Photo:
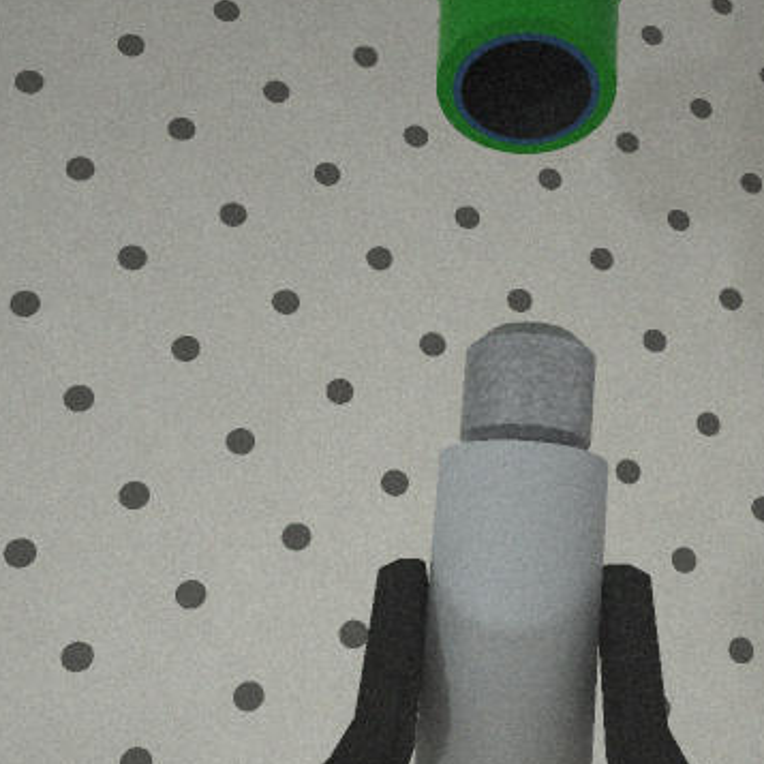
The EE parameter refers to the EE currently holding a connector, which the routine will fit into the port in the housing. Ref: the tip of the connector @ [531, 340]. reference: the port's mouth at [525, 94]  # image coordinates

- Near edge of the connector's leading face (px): [532, 321]
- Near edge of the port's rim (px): [526, 40]
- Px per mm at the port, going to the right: 8.6
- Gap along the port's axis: 29 mm
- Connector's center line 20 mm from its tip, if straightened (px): [526, 515]
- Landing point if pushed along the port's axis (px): [538, 103]
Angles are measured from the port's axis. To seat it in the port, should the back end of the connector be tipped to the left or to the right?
right
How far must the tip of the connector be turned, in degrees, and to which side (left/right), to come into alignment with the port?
2 degrees, left
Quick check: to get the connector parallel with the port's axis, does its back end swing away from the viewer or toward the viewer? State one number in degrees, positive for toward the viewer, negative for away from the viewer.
+1
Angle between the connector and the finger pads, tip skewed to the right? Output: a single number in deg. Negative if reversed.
+3
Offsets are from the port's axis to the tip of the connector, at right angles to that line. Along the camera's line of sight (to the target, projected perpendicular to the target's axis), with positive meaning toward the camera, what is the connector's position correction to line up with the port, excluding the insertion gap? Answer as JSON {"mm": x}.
{"mm": 1}
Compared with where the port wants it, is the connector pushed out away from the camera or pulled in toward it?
Pushed out
